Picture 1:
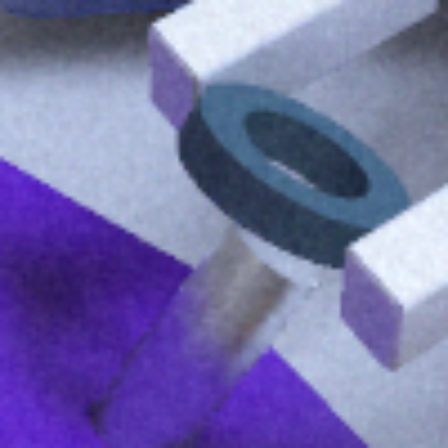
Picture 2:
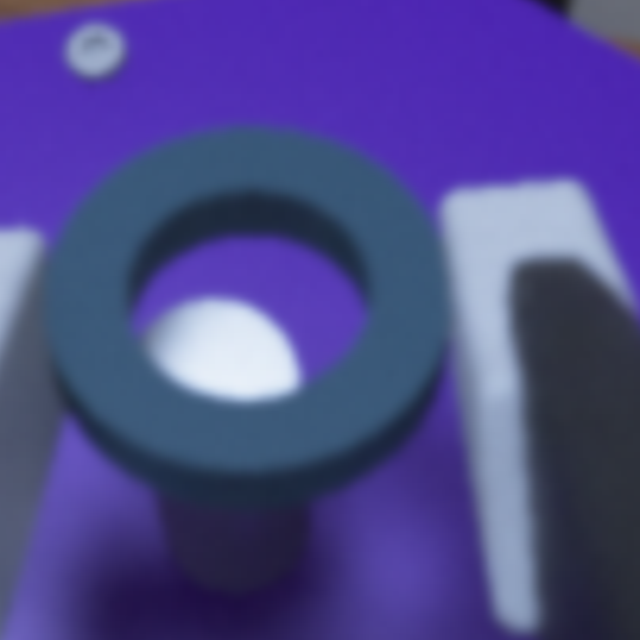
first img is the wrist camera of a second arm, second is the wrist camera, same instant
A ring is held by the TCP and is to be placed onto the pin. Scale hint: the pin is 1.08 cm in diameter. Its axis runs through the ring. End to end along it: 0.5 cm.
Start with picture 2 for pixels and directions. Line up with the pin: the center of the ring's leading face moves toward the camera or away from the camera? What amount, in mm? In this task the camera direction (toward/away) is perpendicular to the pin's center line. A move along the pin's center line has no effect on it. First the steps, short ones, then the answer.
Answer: Picture 2: leading end at [250, 334], pin at [207, 380]
Picture 1: leading end at [281, 195], pin at [277, 250]
Let g be the gap along the axis, d the offset away from picture 2's camera, and s the offset to the right in picture 2
s ≈ 3.1 mm
In picture 2 it looks 2.1 mm out along the axis: 0.4 g + 0.92 d - 0.03 s = 2.1
In picture 1 it looks 4.6 mm out along the axis: 0.95 g - 0.31 d + 0.11 s = 4.6
Solving: g = 4.6 mm, d = 0.4 mm
Answer: 0.4 mm toward
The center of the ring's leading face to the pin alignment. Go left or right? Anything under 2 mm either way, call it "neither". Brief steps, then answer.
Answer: Leading end at [250, 334], pin at [207, 380]
Gap along the axis ≈ 4.6 mm
Pushed straight on, it lands at [255, 364]
Its miss has a component of 49.5 px right
Scale that way ≈ 16.04 px/mm
Offset = 49.5 / 16.04 = 3.1 mm
Answer: left
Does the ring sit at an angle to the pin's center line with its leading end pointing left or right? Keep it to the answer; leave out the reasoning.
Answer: left
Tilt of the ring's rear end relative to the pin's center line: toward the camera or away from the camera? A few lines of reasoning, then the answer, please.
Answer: If it were straight, the ring would be seen about 24° from end-on
It's seen about 32° from end-on
Its rear end leans 32 - 24 = 8° away from the camera, so its leading end points toward the camera
Answer: away
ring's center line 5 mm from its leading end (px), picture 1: [305, 155]
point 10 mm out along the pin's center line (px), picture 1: [336, 175]
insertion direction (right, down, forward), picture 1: [-0.62, 0.76, 0.20]
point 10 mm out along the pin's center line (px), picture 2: [193, 313]
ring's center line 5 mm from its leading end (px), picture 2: [248, 290]
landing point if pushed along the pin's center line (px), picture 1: [254, 229]
